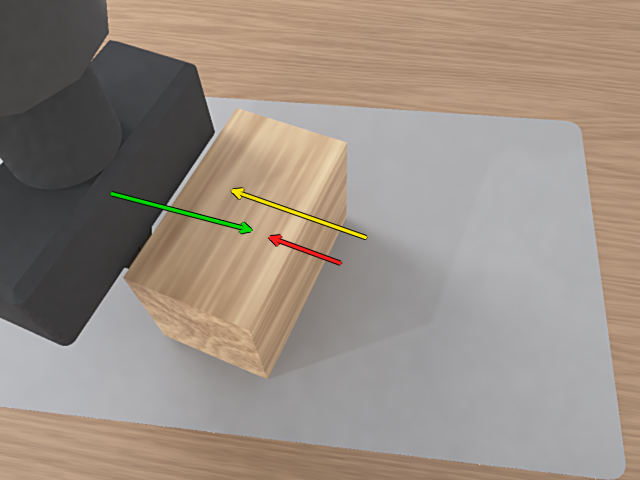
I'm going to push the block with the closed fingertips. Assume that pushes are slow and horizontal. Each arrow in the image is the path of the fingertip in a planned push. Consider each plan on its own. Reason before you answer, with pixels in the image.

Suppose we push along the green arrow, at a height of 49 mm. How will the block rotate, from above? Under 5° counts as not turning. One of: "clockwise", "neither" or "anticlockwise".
Center of mass: [252, 243]
Path: [111, 193] to [249, 229]
Looking along the push, its line passes 1 mm left of the center of mass.
That leaves almost no lever to turn it.
Answer: neither

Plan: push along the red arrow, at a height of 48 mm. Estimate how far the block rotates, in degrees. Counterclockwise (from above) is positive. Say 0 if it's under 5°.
Center of mass: [252, 243]
Path: [339, 262] to [271, 237]
Looking along the push, its line passes 1 mm right of the center of mass.
That leaves almost no lever to turn it.
Answer: 0
